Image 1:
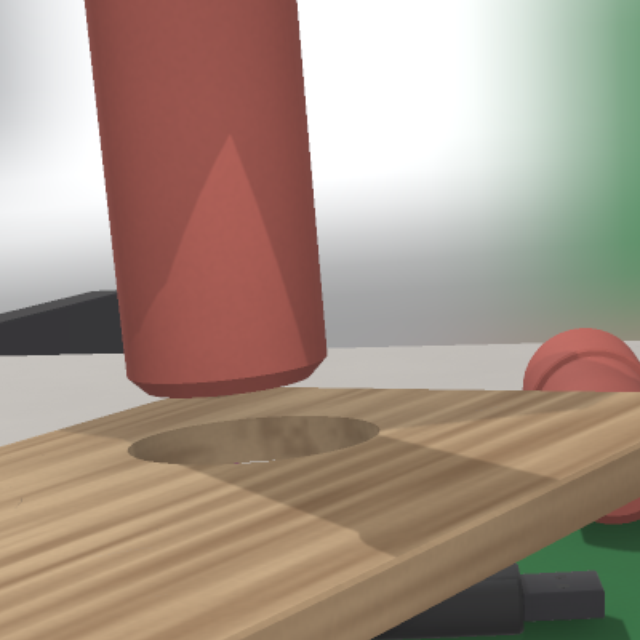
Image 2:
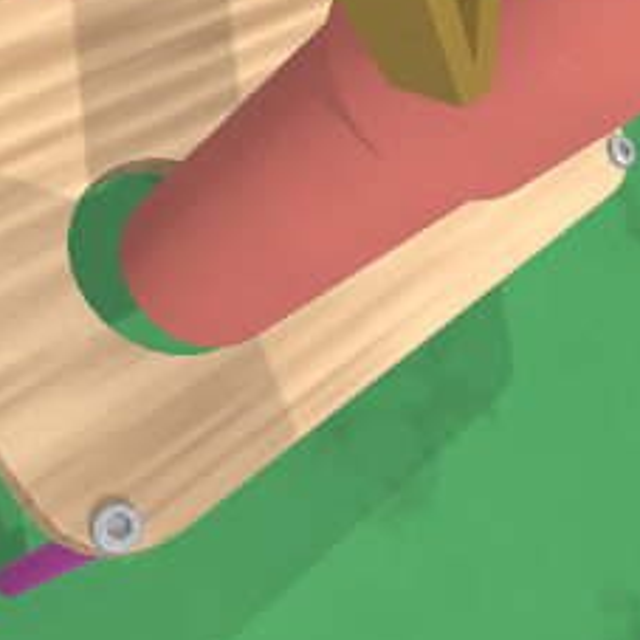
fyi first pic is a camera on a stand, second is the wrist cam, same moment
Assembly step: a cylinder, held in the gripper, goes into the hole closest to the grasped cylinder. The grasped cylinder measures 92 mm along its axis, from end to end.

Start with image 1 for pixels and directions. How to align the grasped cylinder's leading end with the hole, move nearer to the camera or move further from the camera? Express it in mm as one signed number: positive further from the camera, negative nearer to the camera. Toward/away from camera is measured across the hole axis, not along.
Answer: -4
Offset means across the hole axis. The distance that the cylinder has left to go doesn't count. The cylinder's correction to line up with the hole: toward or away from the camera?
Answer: Toward
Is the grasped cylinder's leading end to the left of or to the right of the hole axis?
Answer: left
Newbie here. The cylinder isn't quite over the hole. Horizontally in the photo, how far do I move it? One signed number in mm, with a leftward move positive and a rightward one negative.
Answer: -2 mm
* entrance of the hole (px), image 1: [252, 438]
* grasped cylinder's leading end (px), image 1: [228, 382]
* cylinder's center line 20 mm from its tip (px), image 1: [210, 208]
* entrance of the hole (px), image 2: [175, 254]
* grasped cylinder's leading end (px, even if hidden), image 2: [201, 268]
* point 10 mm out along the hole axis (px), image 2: [204, 228]
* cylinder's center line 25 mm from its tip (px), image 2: [289, 199]
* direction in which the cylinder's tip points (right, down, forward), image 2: [-0.62, 0.33, 0.71]
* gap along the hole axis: 6 mm
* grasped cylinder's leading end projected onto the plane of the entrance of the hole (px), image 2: [183, 283]
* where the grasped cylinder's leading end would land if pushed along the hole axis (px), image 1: [232, 435]
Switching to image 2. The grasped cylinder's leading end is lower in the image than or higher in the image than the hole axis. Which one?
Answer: lower
